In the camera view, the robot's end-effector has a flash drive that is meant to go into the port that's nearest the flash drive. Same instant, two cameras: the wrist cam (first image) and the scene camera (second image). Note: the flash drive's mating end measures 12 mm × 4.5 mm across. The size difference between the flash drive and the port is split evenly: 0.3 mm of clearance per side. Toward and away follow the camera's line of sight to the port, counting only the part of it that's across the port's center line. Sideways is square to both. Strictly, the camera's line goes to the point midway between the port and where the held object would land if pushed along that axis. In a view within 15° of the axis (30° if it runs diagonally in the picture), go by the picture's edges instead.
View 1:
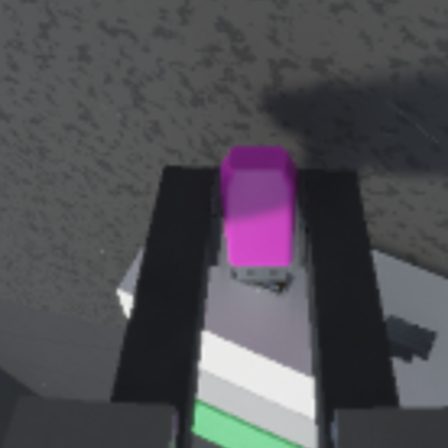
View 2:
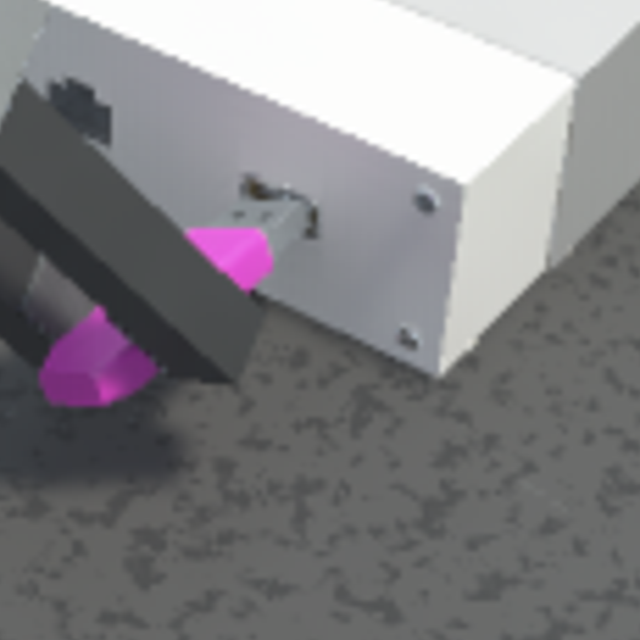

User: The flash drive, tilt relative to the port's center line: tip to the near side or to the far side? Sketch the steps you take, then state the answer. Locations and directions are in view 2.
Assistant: Tip at (275, 211)
50 mm back along its center line: (86, 375)
If it were straight, that would be at (82, 382)
The difference has a component of 8.1 px to the near side
At about 4.35 px/mm, that's 8.1 / 4.35 = 1.9 mm
Its tail end leans asin(1.9 / 50) = 2° that way, so its tip points to the far side
So: Far side

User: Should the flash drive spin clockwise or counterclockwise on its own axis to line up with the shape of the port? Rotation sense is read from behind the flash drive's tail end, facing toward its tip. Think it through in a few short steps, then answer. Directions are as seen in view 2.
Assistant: Across its tip, its midline runs from (271, 198) to (279, 224)
Matched to the port, that would run from (277, 199) to (274, 223)
So it's rolled about 24° counterclockwise
So: Clockwise
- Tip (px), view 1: (261, 273)
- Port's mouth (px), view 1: (261, 276)
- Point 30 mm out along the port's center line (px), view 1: (263, 217)
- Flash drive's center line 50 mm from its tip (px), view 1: (258, 168)
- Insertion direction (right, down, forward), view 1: [-0.03, 0.59, 0.81]
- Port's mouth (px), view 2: (281, 205)
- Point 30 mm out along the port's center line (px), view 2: (168, 305)
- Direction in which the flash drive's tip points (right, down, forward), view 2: [0.62, -0.47, 0.63]
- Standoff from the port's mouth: 1.5 mm
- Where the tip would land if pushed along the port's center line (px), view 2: (281, 206)
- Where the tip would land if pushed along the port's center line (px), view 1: (261, 275)
